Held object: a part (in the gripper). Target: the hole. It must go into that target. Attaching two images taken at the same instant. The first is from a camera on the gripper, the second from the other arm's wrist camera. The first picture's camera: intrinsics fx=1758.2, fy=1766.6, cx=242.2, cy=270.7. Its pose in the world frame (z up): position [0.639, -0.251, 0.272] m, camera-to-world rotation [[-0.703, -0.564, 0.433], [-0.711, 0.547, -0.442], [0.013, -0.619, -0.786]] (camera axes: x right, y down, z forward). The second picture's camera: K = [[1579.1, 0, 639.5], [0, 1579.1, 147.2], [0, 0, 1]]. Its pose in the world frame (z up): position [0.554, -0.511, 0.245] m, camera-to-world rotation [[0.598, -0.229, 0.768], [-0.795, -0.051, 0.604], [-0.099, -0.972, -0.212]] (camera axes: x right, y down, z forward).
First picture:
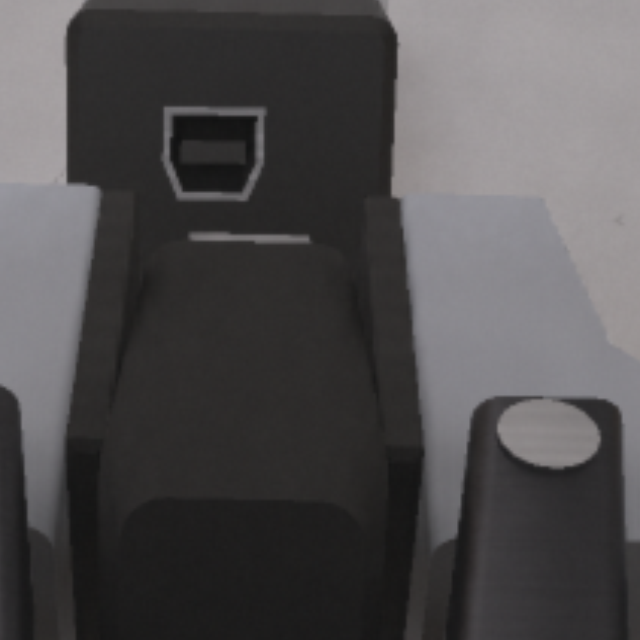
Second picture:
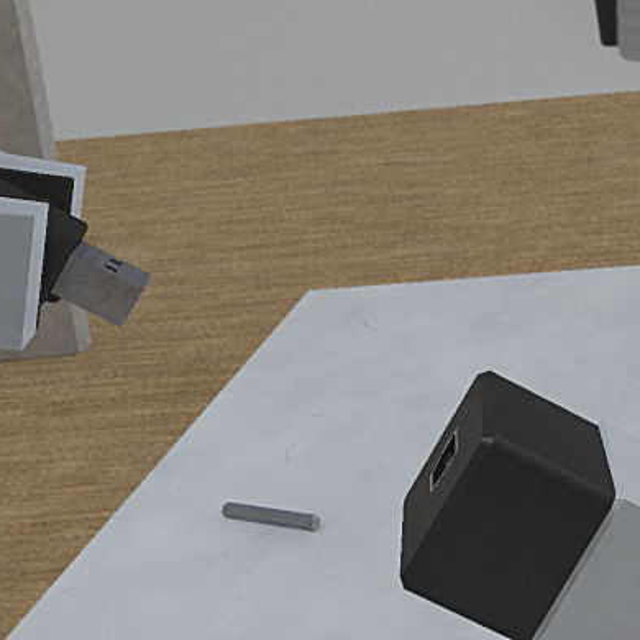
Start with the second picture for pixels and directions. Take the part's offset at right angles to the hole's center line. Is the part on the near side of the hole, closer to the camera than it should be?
Yes

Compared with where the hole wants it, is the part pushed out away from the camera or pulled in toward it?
Pulled in

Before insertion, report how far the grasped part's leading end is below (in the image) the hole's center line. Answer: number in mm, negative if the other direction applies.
-1.0

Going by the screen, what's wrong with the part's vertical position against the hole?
It's high
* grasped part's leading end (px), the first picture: [248, 286]
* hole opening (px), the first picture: [213, 153]
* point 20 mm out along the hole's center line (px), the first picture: [207, 200]
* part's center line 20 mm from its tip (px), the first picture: [246, 383]
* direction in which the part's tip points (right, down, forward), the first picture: [0.01, -0.27, 0.96]
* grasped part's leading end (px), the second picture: [136, 302]
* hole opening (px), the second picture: [443, 461]
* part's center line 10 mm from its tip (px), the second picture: [76, 272]
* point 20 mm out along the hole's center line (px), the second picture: [334, 407]
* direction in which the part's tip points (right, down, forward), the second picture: [0.85, 0.48, 0.21]
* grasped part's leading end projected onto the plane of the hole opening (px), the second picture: [451, 458]
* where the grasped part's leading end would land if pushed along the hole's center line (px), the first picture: [252, 130]
